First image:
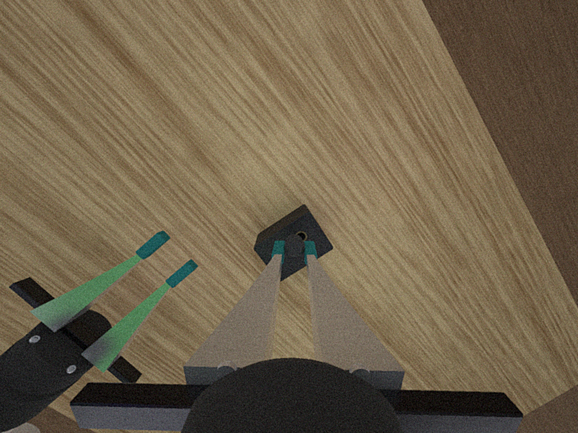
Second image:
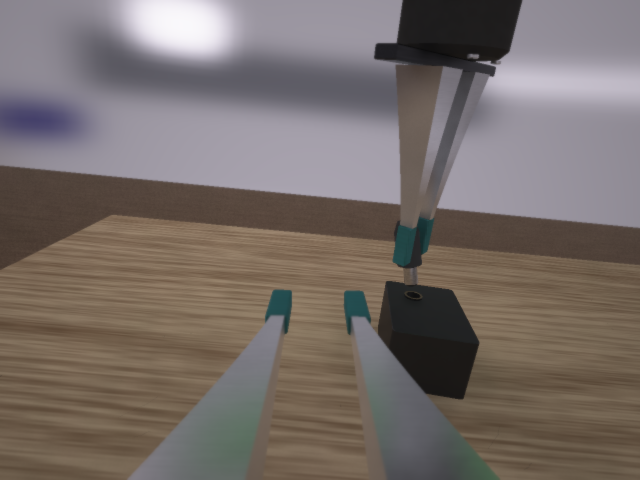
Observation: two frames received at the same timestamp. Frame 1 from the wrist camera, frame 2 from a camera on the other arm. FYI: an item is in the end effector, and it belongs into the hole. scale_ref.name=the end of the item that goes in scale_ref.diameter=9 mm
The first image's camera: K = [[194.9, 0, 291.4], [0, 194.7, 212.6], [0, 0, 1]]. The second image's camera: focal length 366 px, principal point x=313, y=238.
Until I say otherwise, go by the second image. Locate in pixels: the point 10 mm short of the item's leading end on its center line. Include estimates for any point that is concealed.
x=410, y=270

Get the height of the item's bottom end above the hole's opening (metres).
0.0103 m

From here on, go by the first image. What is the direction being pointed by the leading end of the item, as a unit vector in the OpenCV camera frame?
[-0.01, 0.03, 1.00]

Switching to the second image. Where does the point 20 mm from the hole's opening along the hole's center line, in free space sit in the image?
x=419, y=268

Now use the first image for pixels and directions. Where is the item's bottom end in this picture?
x=293, y=241

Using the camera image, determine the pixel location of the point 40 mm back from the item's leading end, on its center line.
x=295, y=247

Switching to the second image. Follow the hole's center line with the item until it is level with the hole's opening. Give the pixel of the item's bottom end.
x=408, y=298

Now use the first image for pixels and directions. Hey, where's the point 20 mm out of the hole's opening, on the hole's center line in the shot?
x=303, y=244

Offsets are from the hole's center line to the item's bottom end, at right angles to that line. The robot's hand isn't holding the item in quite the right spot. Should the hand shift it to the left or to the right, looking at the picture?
It should shift it to the right.

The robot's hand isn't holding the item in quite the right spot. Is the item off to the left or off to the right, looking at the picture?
It's off to the left.

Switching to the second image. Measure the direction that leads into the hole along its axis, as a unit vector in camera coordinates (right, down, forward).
[-0.10, 0.94, 0.32]

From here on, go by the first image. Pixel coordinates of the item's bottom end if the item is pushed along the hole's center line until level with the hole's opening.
x=293, y=237

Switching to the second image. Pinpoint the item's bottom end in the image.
x=411, y=284

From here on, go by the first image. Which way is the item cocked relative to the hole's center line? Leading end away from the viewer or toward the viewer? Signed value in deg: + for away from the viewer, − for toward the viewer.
16

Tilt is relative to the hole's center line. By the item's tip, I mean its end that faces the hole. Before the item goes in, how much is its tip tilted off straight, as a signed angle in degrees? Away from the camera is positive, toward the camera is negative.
+16°

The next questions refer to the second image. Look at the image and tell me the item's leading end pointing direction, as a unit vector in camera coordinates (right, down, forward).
[0.14, 0.97, 0.19]

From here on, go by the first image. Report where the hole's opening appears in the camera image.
x=301, y=236

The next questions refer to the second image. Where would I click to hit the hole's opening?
x=413, y=295

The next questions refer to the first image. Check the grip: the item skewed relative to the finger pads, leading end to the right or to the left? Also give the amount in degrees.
Left, 1°

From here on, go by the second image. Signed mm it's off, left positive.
2.5 mm

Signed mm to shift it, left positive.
-2.5 mm

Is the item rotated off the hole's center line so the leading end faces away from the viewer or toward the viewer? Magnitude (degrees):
Toward, 3°
